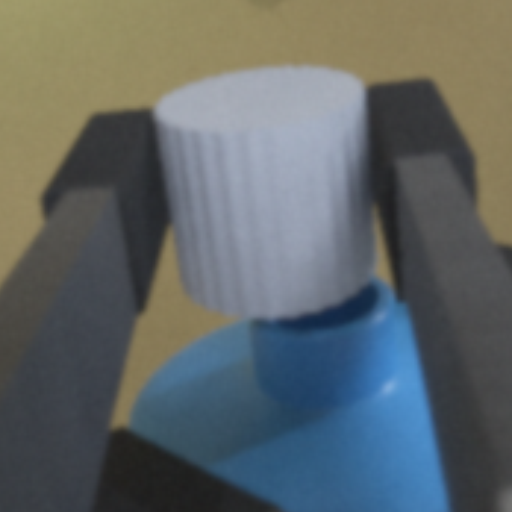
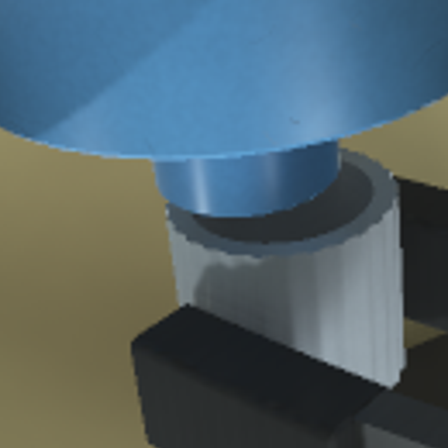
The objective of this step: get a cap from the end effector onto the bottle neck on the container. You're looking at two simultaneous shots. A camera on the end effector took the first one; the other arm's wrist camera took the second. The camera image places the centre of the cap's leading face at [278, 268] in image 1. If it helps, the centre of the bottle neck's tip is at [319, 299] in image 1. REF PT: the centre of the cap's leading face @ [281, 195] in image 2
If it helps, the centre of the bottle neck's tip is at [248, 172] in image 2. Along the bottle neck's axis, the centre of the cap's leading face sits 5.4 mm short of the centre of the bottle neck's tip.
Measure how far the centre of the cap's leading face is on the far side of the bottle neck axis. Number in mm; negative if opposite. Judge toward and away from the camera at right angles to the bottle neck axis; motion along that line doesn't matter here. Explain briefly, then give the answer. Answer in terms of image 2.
Image 2: leading end at [281, 195], bottle neck at [248, 172]
Image 1: leading end at [278, 268], bottle neck at [319, 299]
Let g be the gap along the axis, d the offset away from image 2's camera, and s the offset to the right in image 2
s ≈ 3.4 mm
In image 2 it looks 3.1 mm out along the axis: 0.89 g - 0.46 d + 0.01 s = 3.1
In image 1 it looks 4.8 mm out along the axis: 0.87 g + 0.34 d - 0.35 s = 4.8
Solving: g = 5.4 mm, d = 3.8 mm
So: +3.8
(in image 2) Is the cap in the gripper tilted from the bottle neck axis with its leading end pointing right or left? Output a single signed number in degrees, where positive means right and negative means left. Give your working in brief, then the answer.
Leading end at [281, 195]
20 mm back along its center line: [294, 333]
If it were straight, that would be at [294, 333]
The difference has a component of 0.0 px left
At about 8.16 px/mm, that's 0.0 / 8.16 = 0.0 mm
Its rear end leans asin(0.0 / 20) = 0° that way
So: 0
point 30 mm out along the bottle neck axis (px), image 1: [298, 93]
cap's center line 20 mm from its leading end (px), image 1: [262, 131]
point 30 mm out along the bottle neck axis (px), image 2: [270, 382]
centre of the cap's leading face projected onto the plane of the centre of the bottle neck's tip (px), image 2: [277, 154]
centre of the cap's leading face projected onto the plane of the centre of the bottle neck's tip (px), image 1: [282, 302]
